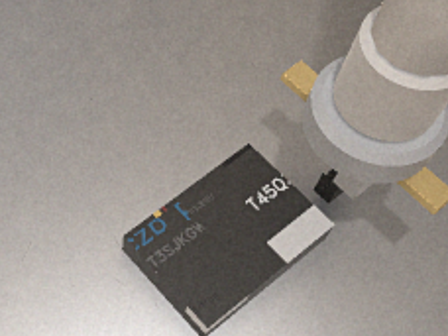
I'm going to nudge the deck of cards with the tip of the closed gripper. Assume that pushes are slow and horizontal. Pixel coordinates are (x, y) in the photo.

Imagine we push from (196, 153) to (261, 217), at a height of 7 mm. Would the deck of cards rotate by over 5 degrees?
Yes.
